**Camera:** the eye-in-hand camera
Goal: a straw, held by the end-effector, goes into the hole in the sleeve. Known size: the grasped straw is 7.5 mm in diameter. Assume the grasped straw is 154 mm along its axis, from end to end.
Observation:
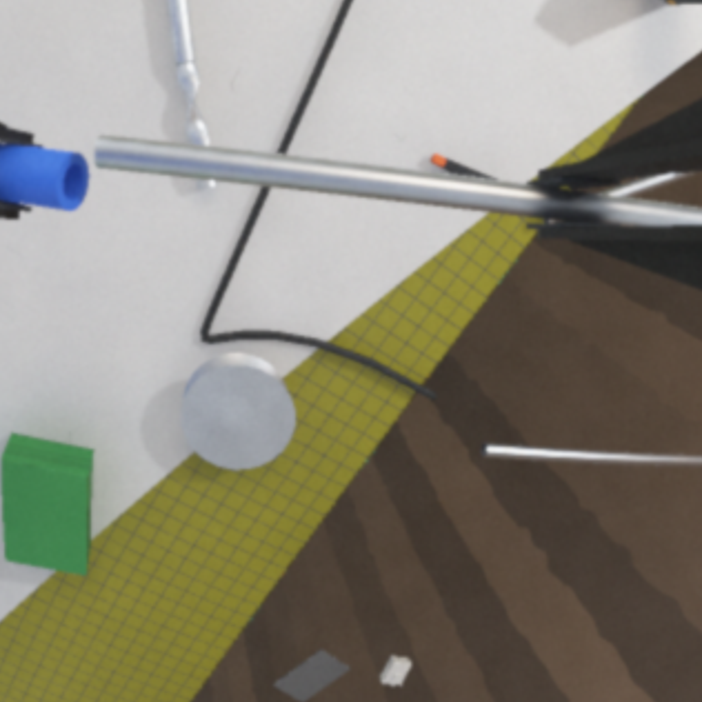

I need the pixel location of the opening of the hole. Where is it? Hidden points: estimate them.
(73, 181)

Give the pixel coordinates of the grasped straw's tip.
(100, 151)

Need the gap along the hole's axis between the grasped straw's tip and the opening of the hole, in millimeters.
6.4 mm

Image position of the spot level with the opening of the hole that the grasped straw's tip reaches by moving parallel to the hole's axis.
(78, 148)

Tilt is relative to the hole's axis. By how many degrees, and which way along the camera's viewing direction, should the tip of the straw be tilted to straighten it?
12° away from the camera

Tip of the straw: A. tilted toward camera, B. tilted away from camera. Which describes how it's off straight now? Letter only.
A

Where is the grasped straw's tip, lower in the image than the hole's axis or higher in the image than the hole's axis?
higher

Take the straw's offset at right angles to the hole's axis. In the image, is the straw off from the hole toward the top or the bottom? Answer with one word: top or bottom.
top
